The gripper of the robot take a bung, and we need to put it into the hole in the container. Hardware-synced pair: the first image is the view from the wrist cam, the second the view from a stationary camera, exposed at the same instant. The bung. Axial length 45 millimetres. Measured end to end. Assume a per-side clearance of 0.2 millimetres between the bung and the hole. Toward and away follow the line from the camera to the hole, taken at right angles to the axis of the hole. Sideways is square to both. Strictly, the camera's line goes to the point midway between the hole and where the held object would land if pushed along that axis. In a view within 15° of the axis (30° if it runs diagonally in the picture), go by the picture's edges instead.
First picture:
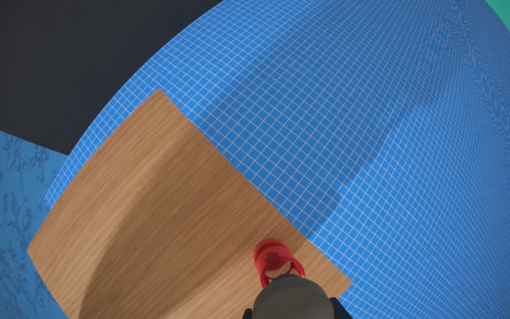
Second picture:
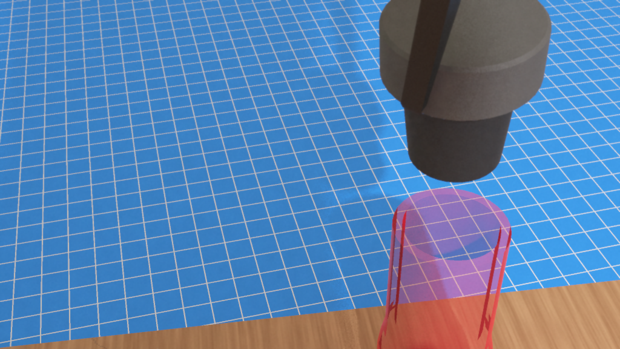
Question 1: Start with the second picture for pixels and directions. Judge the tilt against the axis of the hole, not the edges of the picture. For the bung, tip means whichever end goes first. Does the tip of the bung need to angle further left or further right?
Further left

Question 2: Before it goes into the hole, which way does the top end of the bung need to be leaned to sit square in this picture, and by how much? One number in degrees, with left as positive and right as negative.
-2°

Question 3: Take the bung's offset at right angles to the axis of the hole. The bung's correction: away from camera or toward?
Away from the camera.

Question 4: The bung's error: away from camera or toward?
Toward the camera.

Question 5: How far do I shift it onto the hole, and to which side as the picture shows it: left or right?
2.2 mm to the right

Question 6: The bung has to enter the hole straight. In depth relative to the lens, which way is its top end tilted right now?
Toward the lens
